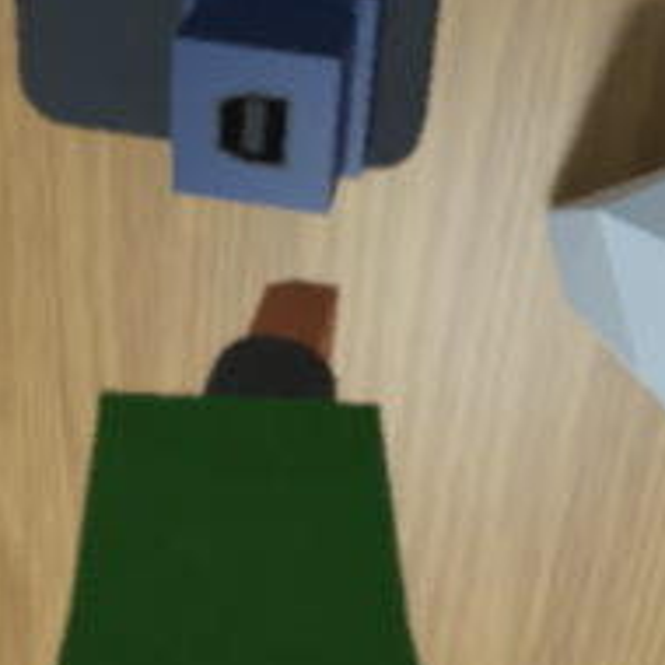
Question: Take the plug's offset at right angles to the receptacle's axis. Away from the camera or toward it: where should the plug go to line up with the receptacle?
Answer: Toward it
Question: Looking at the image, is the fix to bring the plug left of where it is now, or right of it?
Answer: The fix is to bring it left.
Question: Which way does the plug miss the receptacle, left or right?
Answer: right
